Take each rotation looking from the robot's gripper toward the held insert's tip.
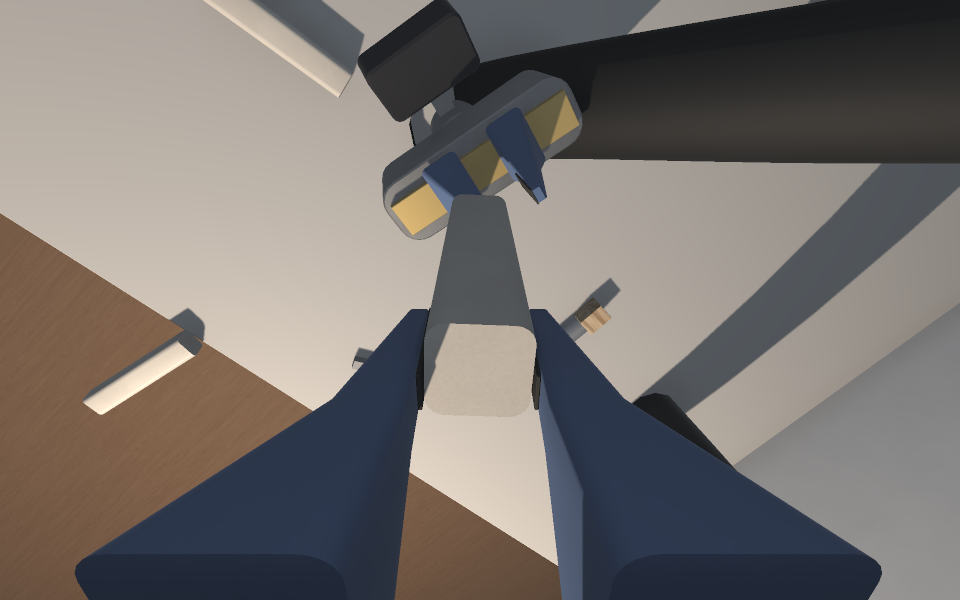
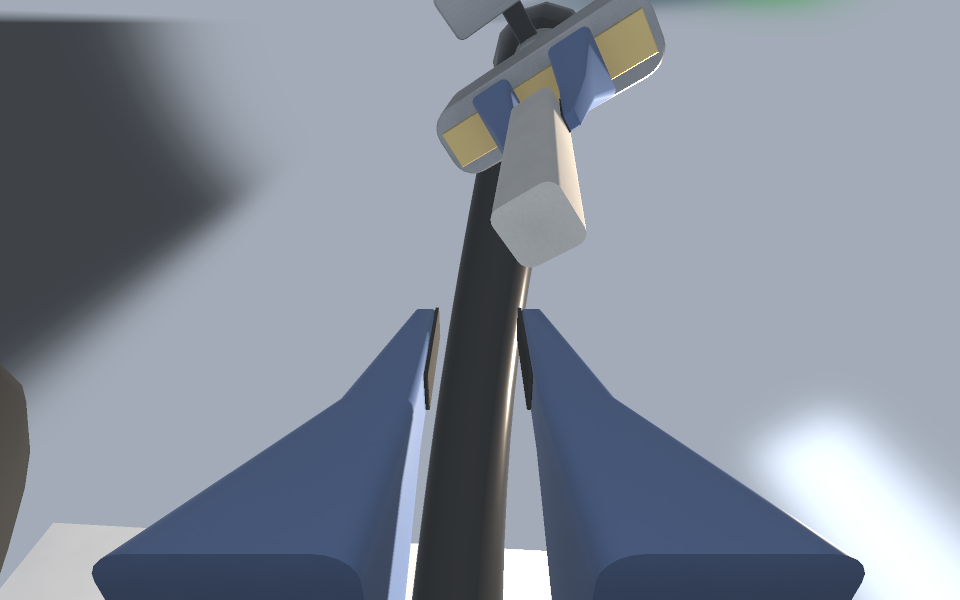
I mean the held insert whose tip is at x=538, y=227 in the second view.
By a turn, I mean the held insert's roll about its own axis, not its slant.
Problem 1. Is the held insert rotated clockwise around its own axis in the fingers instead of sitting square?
yes

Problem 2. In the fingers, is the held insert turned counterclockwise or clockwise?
clockwise
